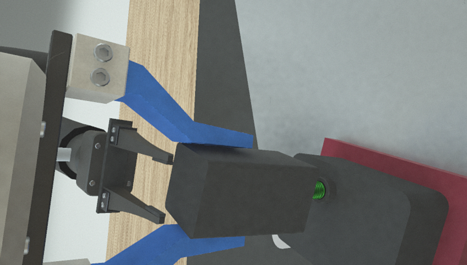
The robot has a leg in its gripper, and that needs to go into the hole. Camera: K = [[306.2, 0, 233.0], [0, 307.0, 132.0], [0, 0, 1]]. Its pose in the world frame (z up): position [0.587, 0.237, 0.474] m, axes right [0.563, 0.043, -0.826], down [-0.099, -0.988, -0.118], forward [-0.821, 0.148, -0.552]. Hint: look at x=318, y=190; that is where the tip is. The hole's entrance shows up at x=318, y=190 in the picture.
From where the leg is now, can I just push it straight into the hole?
Yes. It's lined up and straight, so slide it straight in.

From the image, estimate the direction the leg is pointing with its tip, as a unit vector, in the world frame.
[0.00, 0.00, -1.00]

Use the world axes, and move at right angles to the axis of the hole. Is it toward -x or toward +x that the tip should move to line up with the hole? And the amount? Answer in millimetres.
0 mm

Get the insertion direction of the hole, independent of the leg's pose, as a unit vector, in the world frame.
[0.00, 0.00, -1.00]

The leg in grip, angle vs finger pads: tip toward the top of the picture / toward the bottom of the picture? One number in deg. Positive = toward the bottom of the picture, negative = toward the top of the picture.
0

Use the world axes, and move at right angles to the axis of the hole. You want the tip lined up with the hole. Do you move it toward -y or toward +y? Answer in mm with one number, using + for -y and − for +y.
0
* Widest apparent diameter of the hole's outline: 19 px
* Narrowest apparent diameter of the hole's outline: 15 px
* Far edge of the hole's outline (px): x=311, y=189
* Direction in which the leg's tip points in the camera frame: [0.82, 0.12, 0.55]
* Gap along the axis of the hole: 0 mm
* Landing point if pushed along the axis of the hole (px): x=318, y=190
